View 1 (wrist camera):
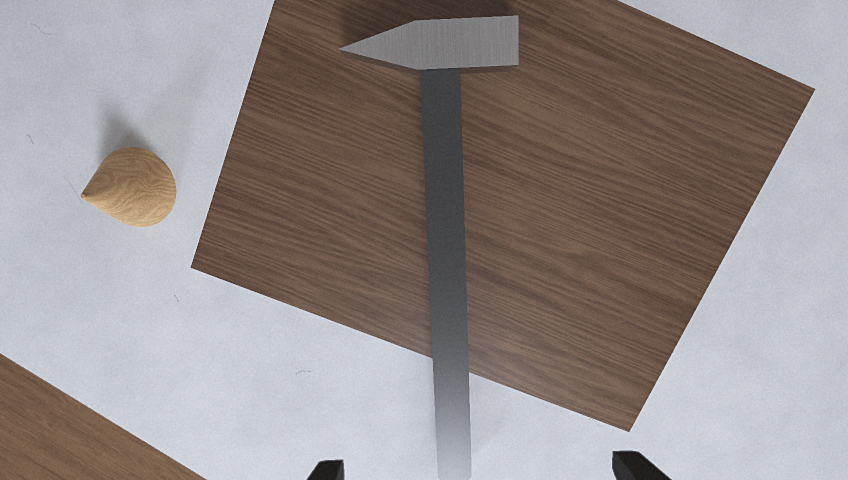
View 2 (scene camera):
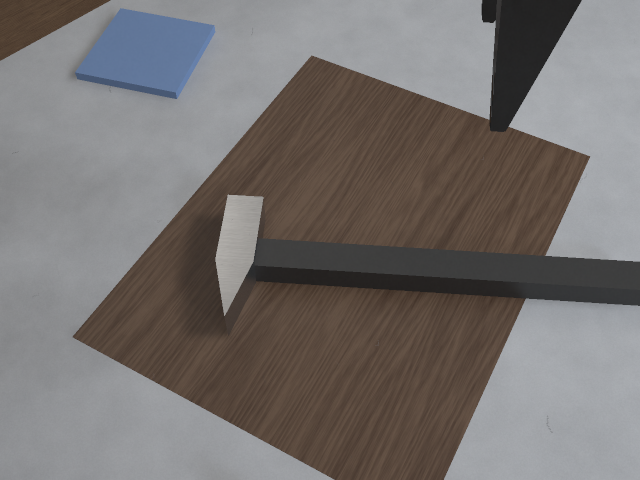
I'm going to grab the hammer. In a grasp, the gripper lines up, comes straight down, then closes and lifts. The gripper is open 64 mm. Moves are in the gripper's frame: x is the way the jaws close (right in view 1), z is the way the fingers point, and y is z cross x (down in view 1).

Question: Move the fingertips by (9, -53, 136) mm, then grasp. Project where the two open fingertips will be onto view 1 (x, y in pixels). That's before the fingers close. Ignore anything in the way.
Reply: (400, 190) and (529, 185)

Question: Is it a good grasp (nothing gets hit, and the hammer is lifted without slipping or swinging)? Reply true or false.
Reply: false

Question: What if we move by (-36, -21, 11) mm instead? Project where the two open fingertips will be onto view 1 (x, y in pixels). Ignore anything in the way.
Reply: (205, 371) and (457, 363)

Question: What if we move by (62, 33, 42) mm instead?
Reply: (553, 464) and (743, 458)

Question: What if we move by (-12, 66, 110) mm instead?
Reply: (366, 437) and (496, 433)

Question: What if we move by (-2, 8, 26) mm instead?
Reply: (352, 431) and (569, 424)

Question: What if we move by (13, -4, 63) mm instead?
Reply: (407, 343) and (581, 337)
